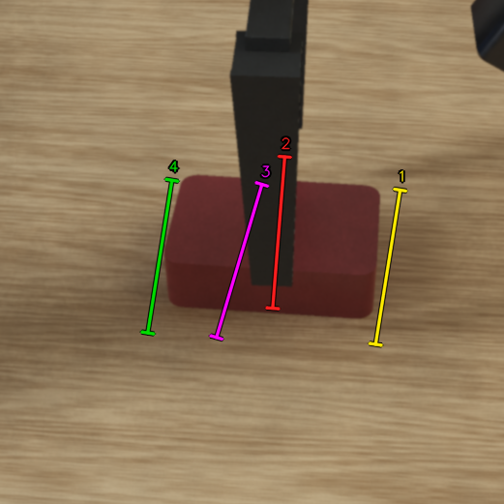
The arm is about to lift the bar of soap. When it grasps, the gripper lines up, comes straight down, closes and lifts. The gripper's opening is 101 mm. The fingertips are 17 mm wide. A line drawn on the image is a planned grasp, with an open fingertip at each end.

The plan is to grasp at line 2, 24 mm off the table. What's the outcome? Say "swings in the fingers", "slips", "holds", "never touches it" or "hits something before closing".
holds
